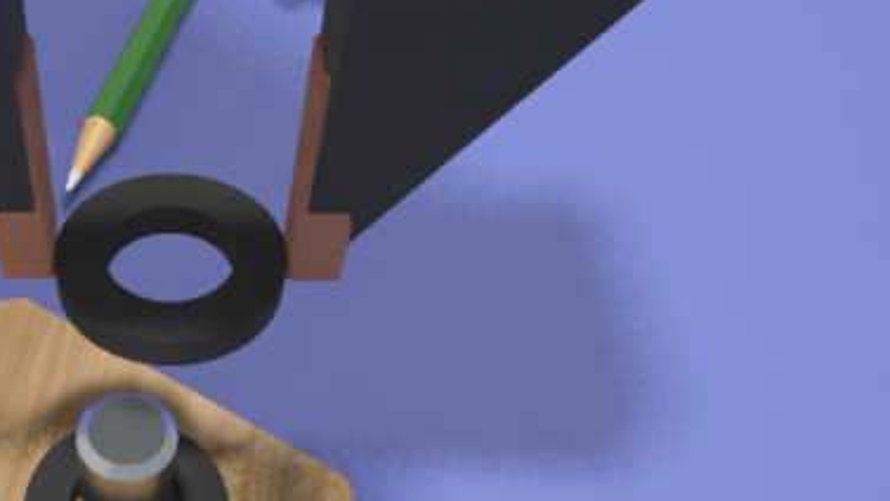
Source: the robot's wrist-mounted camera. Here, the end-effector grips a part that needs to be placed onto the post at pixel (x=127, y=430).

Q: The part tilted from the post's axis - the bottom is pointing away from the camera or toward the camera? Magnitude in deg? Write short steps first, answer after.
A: If it were straight, the part would be seen about 40° from end-on
It's seen about 43° from end-on
Its tail end leans 43 - 40 = 3° away from the camera, so its bottom points toward the camera
Answer: toward, 3°
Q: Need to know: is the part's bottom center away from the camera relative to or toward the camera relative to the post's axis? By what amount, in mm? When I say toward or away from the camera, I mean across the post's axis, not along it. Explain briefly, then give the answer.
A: Bottom at [169, 278], post at [127, 430]
Gap along the axis ≈ 2.6 mm
Pushed straight on, it lands at [169, 291]
Its miss has a component of 140.2 px away from the camera
Scale that way ≈ 6.44 px/mm
Offset = 140.2 / 6.44 = 21.8 mm
Answer: away, 21.8 mm
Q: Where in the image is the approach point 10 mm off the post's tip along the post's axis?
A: [127, 385]
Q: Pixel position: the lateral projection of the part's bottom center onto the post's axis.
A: [127, 419]
